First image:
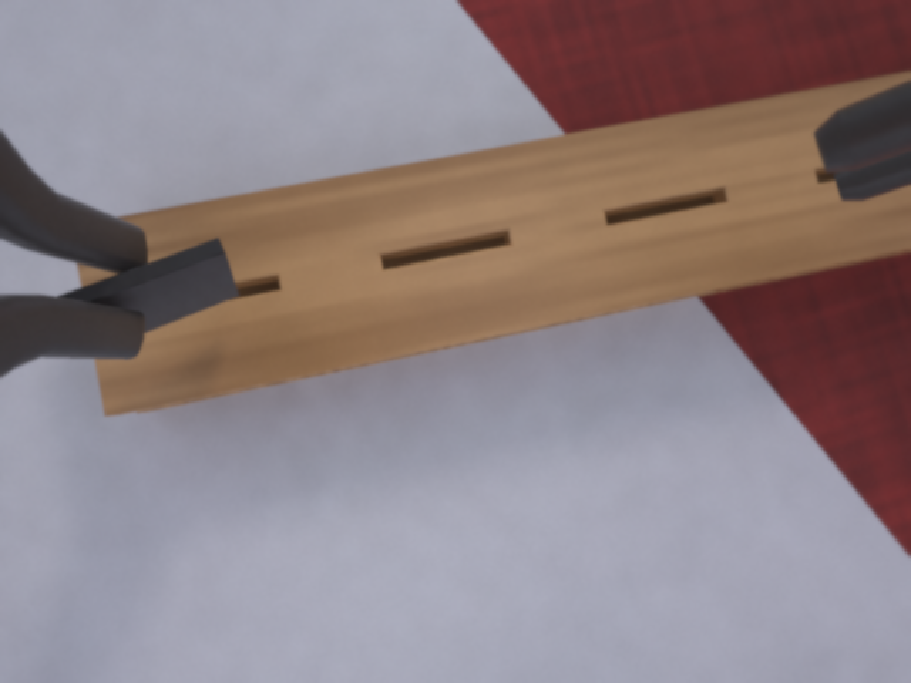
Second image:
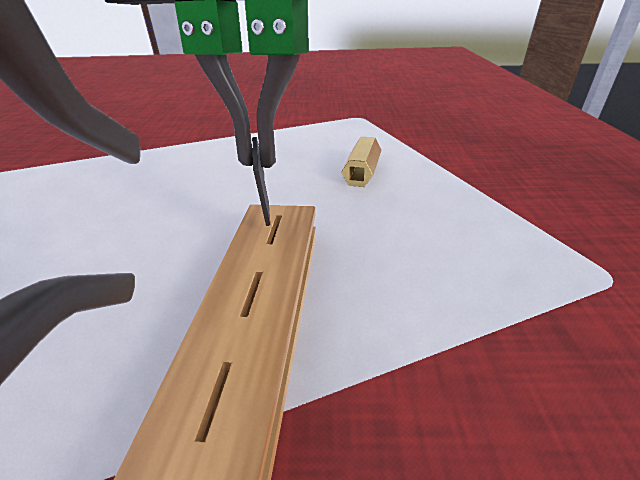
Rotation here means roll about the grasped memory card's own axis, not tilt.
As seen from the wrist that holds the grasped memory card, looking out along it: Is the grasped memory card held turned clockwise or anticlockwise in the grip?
Anticlockwise
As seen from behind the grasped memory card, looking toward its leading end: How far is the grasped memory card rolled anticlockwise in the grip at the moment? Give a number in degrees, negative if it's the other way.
25.9
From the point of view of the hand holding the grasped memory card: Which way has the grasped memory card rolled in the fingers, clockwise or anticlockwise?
Anticlockwise
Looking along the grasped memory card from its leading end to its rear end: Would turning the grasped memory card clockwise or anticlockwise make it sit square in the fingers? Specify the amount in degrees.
25.9° anticlockwise
